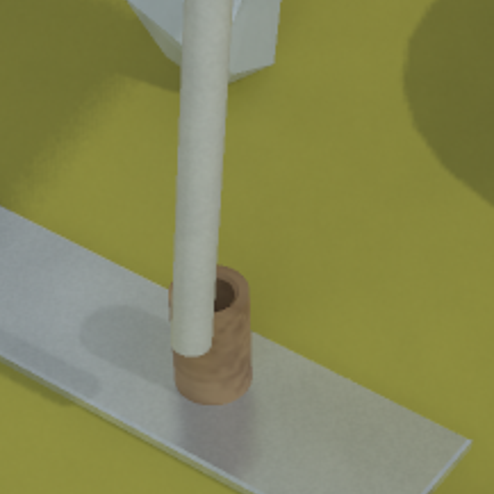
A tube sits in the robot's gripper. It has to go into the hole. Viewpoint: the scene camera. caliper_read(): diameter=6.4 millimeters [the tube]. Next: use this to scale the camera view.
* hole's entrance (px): (208, 291)
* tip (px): (191, 341)
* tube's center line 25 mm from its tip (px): (197, 221)
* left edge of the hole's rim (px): (183, 293)
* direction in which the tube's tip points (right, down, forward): [-0.07, 0.70, 0.71]
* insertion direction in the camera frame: [0.01, 0.71, 0.70]
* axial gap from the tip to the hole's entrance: 3.5 mm
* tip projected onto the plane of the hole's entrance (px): (192, 357)

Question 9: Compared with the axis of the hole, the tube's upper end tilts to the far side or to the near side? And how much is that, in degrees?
1.4 deg to the near side

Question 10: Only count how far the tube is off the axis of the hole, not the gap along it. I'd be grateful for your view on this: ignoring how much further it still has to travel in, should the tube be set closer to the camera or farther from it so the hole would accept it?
farther

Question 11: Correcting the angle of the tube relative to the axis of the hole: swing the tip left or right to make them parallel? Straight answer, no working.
right

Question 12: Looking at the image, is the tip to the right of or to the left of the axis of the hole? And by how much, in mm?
3.2 mm left

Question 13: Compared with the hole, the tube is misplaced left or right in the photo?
Left
